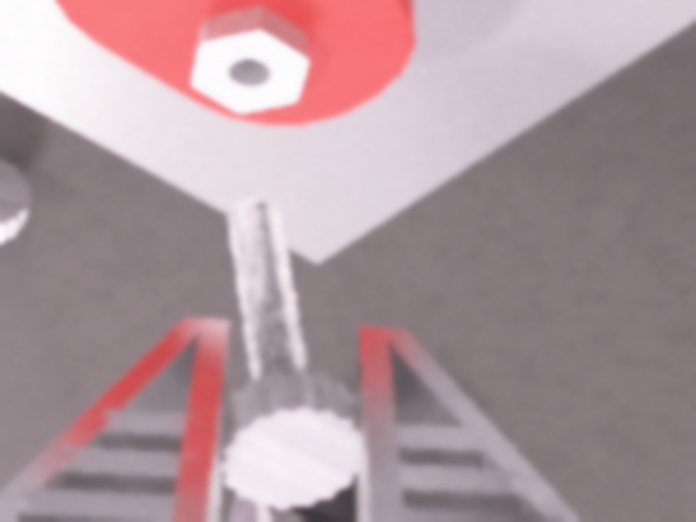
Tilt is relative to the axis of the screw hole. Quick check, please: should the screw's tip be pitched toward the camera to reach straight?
Yes
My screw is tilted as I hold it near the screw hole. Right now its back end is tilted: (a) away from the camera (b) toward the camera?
b
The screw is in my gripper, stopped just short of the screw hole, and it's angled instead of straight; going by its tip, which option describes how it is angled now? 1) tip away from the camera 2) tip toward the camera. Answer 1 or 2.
1
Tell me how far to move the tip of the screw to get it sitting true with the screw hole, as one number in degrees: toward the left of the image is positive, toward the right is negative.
-9°
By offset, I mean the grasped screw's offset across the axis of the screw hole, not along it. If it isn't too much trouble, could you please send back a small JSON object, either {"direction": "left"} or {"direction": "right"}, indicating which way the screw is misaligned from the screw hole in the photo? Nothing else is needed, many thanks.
{"direction": "right"}
